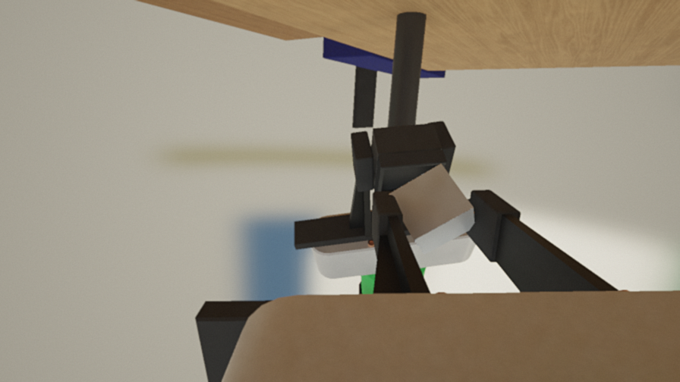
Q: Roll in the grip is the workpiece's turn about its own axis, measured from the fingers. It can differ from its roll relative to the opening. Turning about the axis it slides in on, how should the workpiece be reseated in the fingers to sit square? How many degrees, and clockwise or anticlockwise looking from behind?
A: 23 degrees clockwise

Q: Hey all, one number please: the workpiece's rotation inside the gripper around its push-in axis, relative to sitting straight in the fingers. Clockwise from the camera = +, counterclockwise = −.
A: -23°

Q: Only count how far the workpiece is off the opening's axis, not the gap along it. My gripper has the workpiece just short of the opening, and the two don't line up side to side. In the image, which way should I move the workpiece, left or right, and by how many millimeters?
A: Left, 3.5 mm

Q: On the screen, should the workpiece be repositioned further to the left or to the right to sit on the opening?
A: It should be repositioned further to the left.

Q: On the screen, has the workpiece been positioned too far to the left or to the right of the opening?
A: It has been positioned too far to the right.

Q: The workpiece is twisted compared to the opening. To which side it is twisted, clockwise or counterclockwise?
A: Counterclockwise

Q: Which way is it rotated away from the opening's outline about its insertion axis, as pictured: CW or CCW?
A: CCW

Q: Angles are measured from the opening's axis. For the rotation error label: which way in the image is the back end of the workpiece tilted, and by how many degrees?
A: Right, 15°

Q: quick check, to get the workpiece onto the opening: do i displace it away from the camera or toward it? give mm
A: away from the camera, 8.9 mm
